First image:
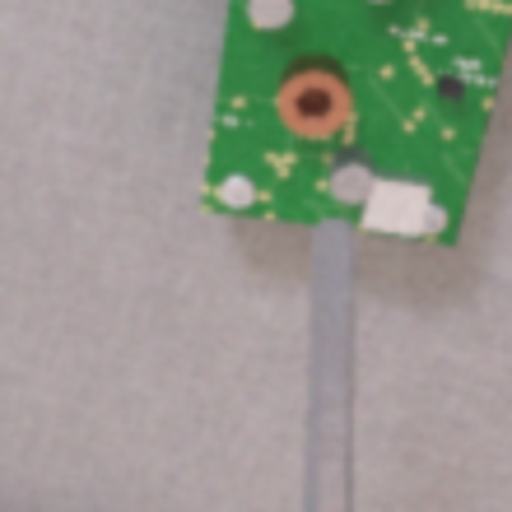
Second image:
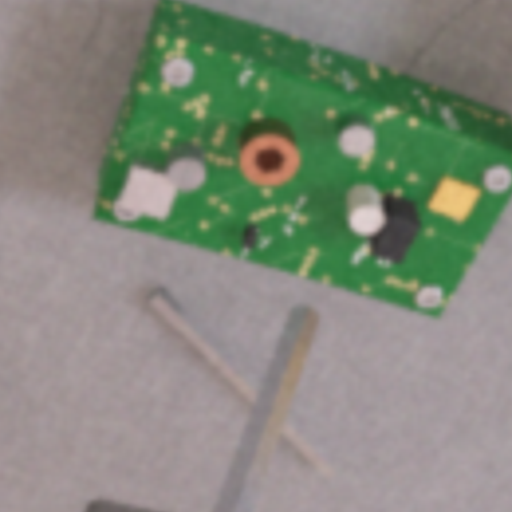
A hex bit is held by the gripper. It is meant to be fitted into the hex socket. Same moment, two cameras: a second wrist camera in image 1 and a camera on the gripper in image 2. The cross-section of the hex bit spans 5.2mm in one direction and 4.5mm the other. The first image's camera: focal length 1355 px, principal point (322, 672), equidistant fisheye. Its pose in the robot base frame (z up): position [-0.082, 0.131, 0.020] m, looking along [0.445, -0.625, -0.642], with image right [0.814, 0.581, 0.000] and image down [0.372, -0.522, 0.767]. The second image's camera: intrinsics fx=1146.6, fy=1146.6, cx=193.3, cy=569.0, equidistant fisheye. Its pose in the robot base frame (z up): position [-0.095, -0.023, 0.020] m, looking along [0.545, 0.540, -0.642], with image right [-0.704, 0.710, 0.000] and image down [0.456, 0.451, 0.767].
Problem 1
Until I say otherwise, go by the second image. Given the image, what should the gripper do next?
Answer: Tilt the hex bit's rear end 15° right and 6° to the far side, pivoting on its leading end. Shift the hex bit 3 mm left and 4 mm to the near side. Then push it straight in.
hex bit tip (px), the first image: (334, 230)
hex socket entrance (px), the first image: (314, 104)
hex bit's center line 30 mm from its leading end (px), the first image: (329, 438)
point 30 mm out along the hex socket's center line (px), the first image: (313, 207)
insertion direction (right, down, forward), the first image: [0.00, -0.77, 0.64]
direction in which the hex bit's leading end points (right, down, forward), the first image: [0.02, -0.91, 0.41]
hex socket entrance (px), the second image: (269, 161)
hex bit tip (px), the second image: (304, 315)
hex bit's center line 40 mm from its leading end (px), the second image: (241, 485)
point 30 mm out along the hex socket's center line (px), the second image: (279, 254)
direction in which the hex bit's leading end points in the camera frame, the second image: [0.27, -0.69, 0.67]
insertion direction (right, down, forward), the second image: [0.00, -0.77, 0.64]
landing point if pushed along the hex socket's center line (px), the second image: (287, 176)
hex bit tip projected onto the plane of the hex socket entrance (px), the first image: (332, 81)
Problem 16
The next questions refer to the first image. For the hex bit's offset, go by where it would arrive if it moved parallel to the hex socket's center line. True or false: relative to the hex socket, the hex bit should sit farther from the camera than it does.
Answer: True
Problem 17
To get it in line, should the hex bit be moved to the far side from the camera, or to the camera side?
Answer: To the far side from the camera, 4 mm.
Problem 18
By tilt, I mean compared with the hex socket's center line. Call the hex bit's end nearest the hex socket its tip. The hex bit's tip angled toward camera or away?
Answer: toward
